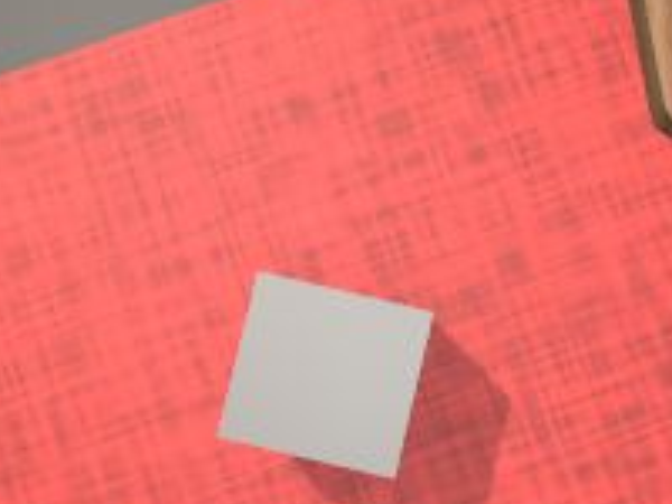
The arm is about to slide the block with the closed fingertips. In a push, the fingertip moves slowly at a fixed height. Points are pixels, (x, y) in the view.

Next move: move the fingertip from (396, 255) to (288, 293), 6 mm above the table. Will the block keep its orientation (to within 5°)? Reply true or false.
false
